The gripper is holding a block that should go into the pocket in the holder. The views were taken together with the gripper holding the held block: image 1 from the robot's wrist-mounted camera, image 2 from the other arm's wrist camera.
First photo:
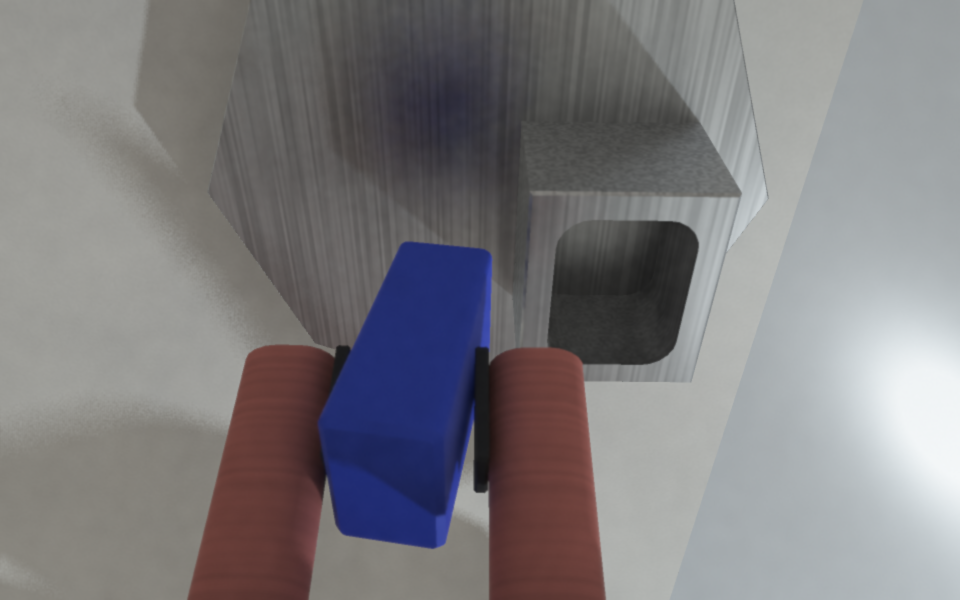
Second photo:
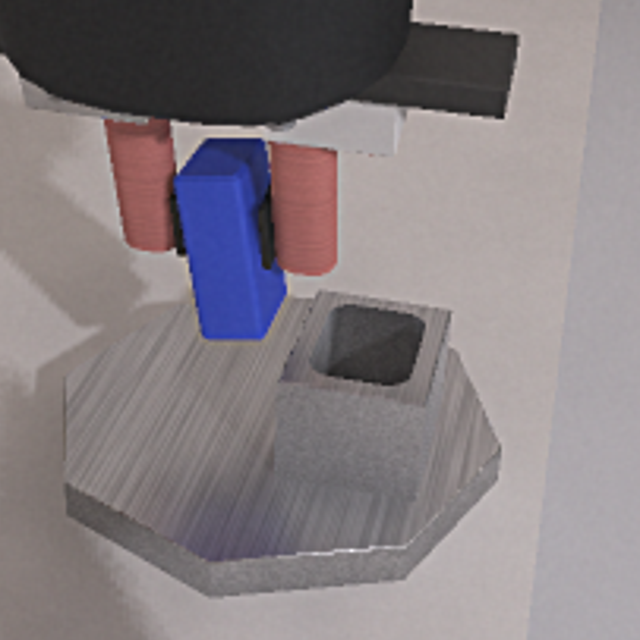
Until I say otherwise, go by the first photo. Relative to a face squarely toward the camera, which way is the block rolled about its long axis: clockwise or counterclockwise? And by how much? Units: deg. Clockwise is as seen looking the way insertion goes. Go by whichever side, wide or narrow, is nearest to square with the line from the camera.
counterclockwise, 15°

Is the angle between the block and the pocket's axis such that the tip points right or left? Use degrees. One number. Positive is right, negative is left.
9

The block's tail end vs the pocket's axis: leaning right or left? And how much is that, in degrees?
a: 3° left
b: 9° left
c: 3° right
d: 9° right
b

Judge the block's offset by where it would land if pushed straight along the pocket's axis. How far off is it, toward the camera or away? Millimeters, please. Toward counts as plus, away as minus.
+4 mm

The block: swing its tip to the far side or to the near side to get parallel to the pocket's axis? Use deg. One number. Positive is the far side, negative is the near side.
-2

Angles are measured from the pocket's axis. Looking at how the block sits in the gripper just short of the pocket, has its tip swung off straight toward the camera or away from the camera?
Its tip has swung 2° away from the camera.

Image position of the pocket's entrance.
[619, 298]

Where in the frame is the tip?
[447, 298]

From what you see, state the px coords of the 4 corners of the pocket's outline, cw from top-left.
[558, 219], [705, 221], [671, 365], [544, 363]

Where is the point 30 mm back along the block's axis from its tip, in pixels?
[392, 464]

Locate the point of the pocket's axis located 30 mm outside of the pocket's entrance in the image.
[662, 467]

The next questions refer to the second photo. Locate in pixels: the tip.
[245, 317]

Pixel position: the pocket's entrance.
[368, 343]

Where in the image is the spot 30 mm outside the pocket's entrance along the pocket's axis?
[379, 202]

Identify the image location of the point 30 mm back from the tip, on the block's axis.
[222, 174]

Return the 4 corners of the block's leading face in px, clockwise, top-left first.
[231, 295], [284, 295], [261, 341], [205, 339]

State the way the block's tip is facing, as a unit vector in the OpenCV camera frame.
[0.11, 0.87, 0.47]

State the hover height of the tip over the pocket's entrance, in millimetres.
1 mm

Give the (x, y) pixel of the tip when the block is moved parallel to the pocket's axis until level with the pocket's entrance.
[245, 322]

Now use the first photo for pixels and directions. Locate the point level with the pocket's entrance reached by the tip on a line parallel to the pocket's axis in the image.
[447, 293]

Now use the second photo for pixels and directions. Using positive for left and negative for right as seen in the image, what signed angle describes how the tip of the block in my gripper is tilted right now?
-9°

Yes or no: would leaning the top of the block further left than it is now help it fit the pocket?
no
